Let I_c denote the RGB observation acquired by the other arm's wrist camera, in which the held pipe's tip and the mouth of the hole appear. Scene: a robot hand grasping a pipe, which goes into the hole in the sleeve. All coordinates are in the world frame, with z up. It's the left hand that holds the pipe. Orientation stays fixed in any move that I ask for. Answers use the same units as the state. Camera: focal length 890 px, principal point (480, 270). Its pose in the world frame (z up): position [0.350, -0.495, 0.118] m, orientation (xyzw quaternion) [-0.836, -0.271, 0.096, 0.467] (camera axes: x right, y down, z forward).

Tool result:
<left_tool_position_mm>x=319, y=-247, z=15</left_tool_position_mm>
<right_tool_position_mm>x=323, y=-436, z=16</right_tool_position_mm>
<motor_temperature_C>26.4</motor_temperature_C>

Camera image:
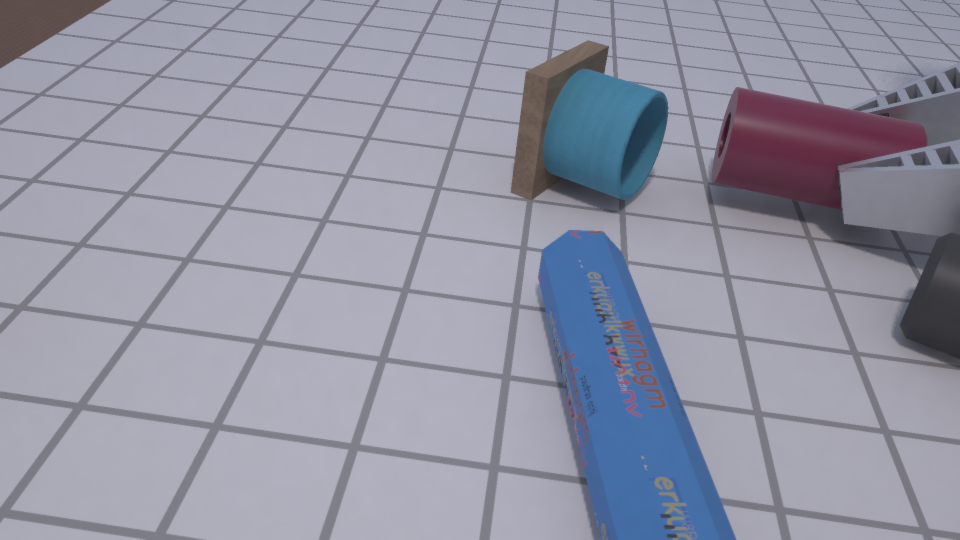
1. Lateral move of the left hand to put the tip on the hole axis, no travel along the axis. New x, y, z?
x=319, y=-268, z=14
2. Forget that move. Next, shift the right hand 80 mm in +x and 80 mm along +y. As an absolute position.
x=403, y=-356, z=16
